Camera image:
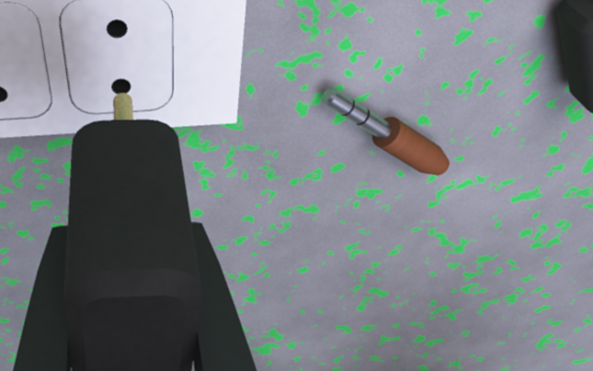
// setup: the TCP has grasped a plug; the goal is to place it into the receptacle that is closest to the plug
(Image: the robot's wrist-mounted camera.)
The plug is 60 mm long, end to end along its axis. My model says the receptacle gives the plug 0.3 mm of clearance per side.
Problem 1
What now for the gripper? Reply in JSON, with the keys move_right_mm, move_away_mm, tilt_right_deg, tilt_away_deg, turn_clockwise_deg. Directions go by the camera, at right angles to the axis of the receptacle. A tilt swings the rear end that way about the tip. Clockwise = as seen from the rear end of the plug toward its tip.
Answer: {"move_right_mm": 0.0, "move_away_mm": 0.1, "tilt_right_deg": 0, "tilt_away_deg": 0, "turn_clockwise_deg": -3}
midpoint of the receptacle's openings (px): [119, 58]
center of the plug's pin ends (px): [122, 131]
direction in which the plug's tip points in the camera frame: [-0.07, -0.65, 0.76]
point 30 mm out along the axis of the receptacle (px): [122, 125]
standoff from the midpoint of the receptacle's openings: 32.4 mm
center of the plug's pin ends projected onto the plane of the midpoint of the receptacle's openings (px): [119, 58]
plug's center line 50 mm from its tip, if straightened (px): [131, 307]
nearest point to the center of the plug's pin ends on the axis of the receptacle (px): [122, 131]
